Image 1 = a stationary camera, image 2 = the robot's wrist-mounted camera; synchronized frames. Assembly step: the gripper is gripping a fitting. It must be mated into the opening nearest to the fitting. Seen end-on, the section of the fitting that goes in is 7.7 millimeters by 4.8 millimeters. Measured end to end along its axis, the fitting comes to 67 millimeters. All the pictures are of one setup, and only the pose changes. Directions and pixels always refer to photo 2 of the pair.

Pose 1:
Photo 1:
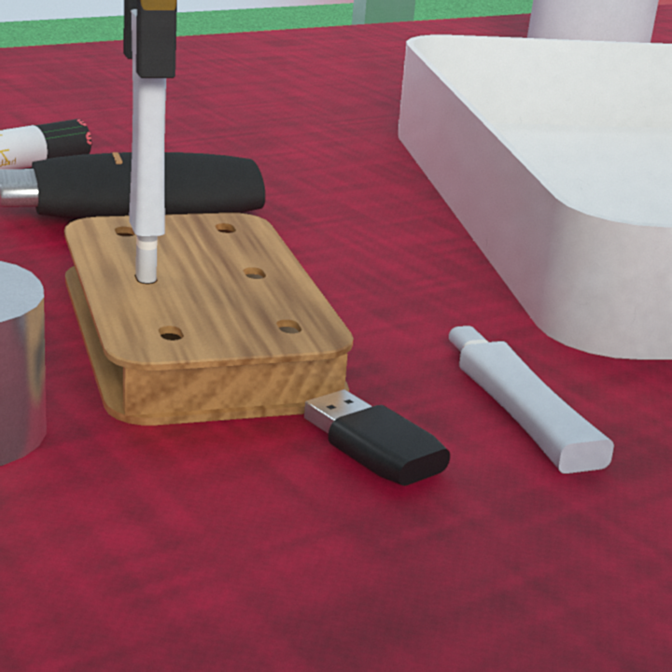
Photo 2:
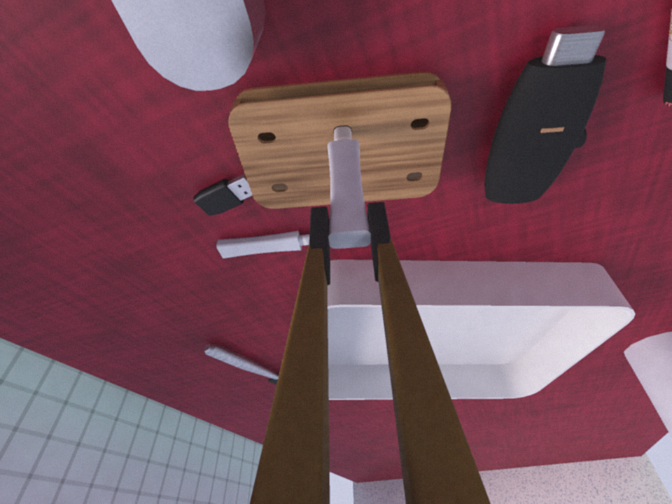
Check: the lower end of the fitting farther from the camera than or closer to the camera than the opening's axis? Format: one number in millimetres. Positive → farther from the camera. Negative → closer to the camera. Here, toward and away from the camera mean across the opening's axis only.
0
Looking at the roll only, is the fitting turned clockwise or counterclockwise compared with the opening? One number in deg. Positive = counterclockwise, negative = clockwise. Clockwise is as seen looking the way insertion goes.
0.0
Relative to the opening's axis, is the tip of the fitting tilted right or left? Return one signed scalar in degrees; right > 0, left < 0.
0.0
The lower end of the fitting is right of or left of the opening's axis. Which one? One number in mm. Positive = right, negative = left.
0
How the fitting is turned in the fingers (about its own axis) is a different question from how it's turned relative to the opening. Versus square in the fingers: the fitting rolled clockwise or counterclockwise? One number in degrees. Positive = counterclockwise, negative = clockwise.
0.0

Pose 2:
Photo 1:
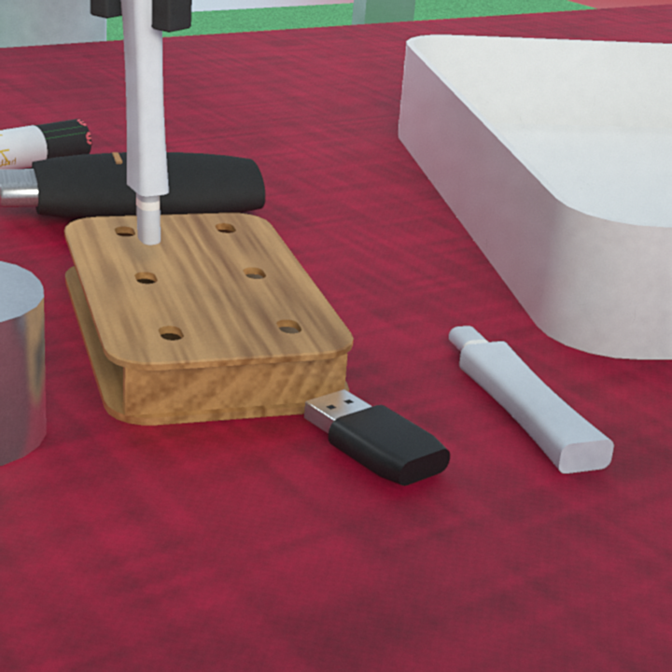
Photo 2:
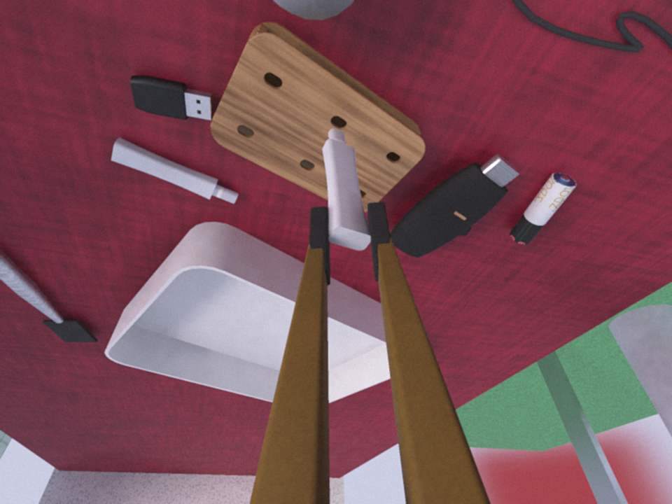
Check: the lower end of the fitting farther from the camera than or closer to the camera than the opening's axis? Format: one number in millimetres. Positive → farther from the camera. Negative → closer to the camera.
0
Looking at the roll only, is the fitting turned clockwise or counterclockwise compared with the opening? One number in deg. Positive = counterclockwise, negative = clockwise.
9.6
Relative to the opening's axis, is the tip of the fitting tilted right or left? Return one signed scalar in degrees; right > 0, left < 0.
-2.4
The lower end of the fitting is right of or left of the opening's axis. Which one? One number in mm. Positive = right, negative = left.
-1
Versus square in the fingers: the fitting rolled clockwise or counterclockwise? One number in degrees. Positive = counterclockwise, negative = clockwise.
-29.9
